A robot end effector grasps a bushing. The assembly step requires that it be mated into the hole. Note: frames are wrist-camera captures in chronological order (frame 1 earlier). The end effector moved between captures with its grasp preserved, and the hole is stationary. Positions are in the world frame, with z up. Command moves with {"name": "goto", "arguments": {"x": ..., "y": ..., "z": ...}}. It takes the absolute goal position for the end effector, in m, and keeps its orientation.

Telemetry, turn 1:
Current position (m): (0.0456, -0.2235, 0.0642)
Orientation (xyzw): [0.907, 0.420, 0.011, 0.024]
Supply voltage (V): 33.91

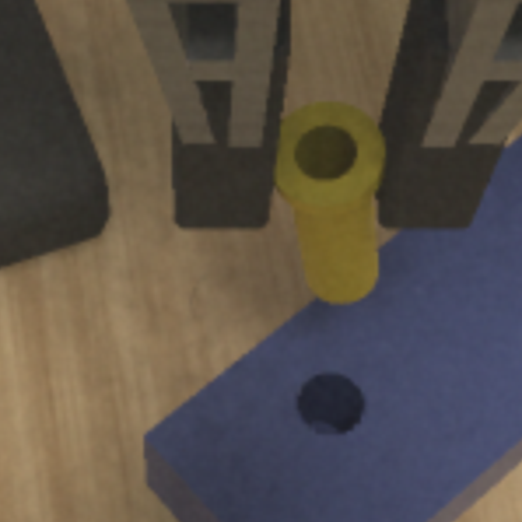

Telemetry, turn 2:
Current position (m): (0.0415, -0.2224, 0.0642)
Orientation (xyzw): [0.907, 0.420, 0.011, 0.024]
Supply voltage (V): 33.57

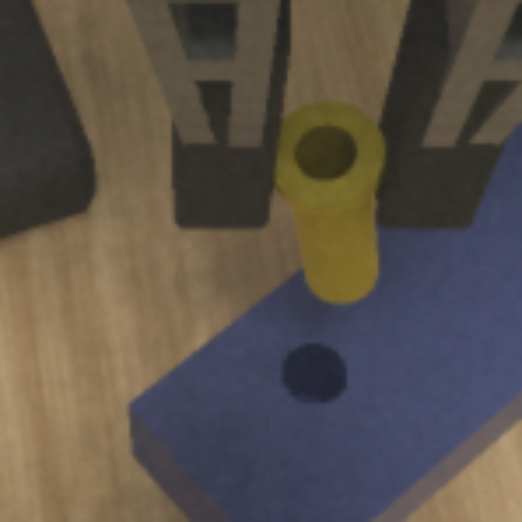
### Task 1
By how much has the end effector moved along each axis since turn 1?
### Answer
(-0.0041, 0.0011, 0.0000)
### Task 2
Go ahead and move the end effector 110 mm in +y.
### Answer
{"name": "goto", "arguments": {"x": 0.0415, "y": -0.1124, "z": 0.0642}}
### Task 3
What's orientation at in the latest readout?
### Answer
[0.907, 0.420, 0.011, 0.024]
